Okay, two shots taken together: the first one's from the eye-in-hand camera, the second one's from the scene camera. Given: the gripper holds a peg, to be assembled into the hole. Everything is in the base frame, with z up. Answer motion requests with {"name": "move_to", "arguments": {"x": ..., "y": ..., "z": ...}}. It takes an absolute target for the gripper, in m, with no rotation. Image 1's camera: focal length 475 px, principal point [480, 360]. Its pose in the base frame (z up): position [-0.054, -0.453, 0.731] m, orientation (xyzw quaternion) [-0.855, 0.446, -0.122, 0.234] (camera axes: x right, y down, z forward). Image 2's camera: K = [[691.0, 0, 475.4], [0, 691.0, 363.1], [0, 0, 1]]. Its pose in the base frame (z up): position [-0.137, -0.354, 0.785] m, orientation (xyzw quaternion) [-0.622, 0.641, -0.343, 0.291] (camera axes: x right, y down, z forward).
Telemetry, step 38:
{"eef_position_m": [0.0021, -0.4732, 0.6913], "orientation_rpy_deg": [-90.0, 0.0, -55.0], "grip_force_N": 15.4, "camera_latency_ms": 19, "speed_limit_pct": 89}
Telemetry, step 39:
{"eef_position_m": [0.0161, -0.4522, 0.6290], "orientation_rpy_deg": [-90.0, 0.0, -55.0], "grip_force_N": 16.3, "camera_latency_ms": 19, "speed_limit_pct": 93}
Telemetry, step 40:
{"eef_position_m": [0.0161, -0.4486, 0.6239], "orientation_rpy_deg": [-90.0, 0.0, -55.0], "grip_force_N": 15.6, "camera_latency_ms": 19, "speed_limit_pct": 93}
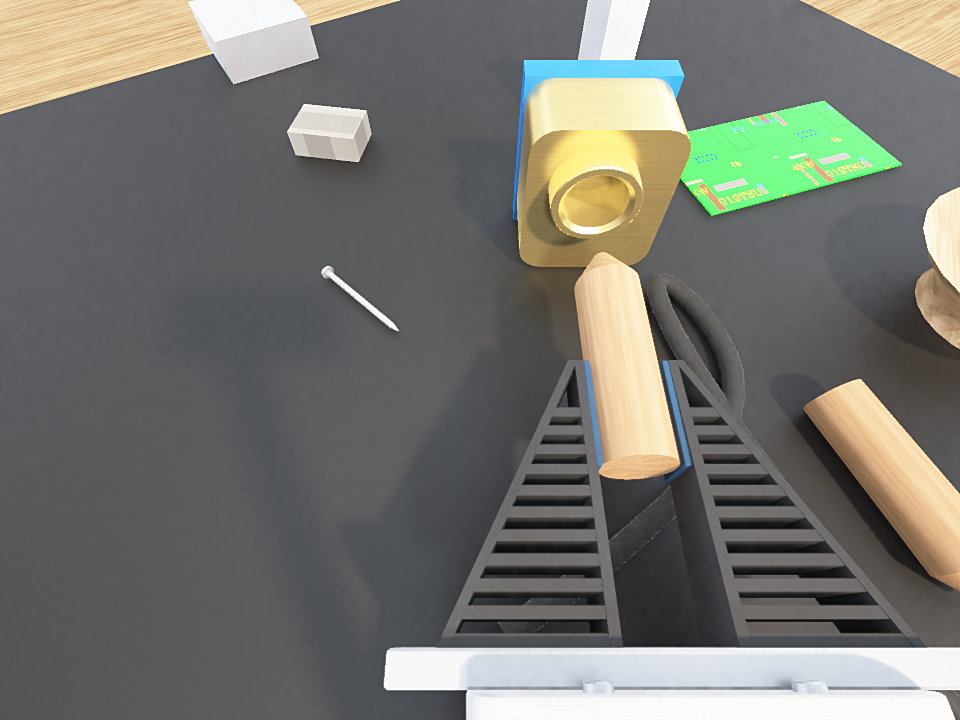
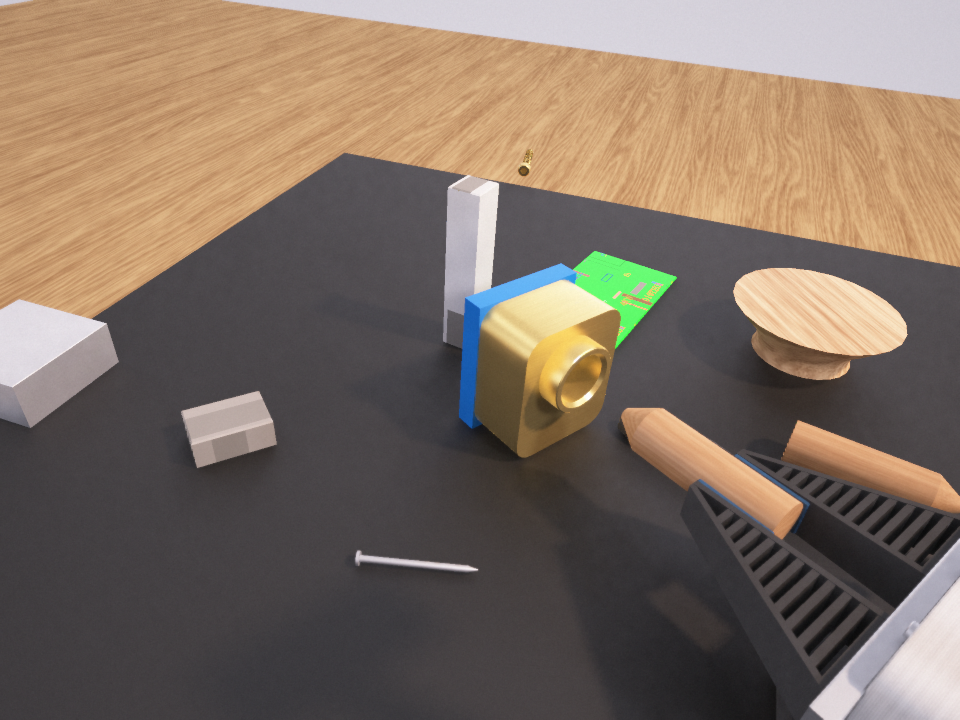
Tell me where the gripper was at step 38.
[0.0021, -0.4732, 0.6913]
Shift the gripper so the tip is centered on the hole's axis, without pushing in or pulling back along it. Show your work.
Now at [0.0161, -0.4486, 0.6239]
Move by [0.0007, -0.0010, 0.0000]
x: 0.0161 + 0.0007 = 0.0168
y: -0.4486 - 0.0010 = -0.4496
z: 0.6239 + 0.0000 = 0.6239
=> {"name": "move_to", "arguments": {"x": 0.0168, "y": -0.4496, "z": 0.6239}}
